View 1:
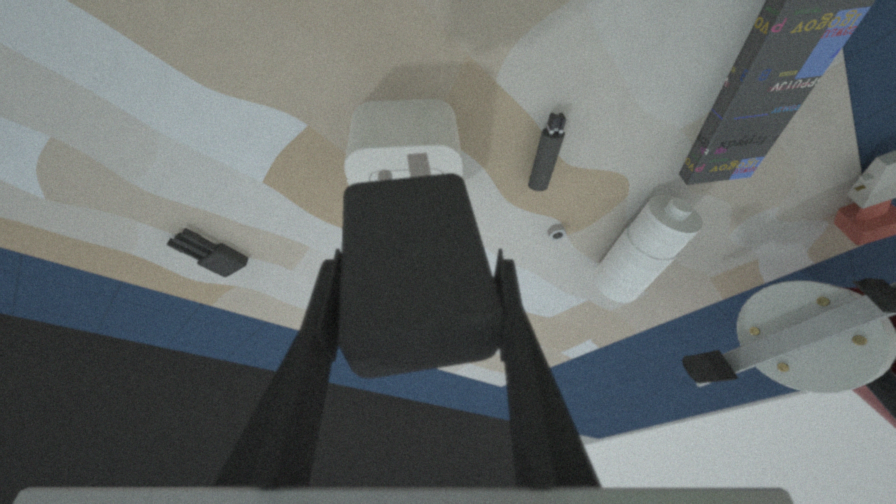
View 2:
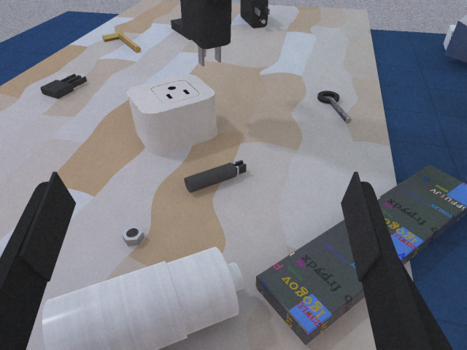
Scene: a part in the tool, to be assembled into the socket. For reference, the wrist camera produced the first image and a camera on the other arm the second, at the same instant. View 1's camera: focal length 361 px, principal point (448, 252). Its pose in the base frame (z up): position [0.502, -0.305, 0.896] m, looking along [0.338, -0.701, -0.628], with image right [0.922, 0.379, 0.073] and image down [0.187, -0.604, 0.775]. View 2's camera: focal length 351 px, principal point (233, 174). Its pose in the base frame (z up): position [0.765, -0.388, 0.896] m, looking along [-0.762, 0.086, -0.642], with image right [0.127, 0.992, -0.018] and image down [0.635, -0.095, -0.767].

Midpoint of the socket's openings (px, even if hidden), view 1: (409, 196)
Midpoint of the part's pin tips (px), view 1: (402, 172)
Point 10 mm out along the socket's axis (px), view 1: (409, 213)
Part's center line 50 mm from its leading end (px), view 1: (419, 300)
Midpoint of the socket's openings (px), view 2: (175, 91)
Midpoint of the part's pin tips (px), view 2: (206, 59)
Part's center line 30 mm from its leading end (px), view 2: (205, 15)
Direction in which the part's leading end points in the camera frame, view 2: [-0.03, 0.72, 0.70]
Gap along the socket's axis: 17 mm
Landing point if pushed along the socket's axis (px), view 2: (208, 82)
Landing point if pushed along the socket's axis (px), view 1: (402, 141)

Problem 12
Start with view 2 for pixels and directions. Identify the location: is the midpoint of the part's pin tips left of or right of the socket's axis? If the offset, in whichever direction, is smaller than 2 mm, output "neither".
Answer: Right

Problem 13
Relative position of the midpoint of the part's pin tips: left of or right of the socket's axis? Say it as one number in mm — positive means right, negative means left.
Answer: 24

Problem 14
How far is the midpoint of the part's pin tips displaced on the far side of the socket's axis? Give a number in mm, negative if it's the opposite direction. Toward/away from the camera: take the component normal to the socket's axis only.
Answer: 10

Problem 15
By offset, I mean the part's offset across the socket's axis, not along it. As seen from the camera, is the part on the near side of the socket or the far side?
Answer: far

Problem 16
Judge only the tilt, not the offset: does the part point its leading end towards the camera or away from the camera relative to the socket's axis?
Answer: Away

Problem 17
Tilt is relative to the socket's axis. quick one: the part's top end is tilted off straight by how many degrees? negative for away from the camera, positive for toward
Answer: +5°

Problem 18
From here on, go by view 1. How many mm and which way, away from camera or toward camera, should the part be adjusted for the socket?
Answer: 26 mm away from the camera.

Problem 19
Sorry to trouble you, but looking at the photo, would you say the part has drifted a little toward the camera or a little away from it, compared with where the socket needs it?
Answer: toward
